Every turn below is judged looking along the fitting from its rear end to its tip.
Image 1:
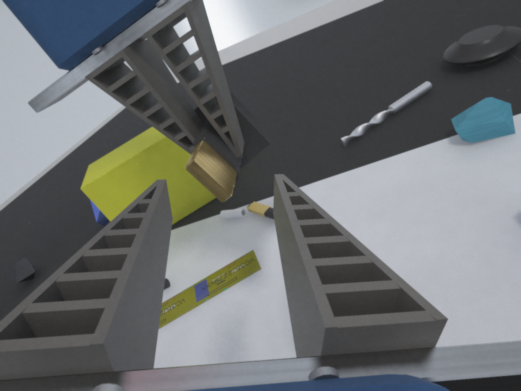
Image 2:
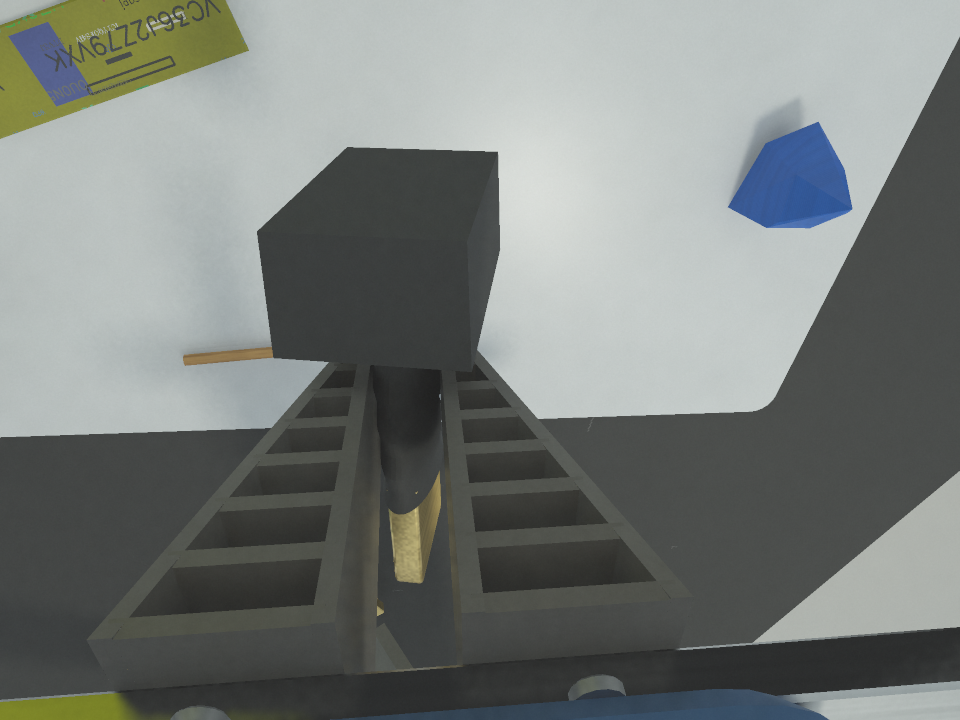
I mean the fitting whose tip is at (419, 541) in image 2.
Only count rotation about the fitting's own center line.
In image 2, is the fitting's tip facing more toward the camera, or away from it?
away

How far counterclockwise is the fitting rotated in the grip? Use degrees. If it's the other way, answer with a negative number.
-12.0
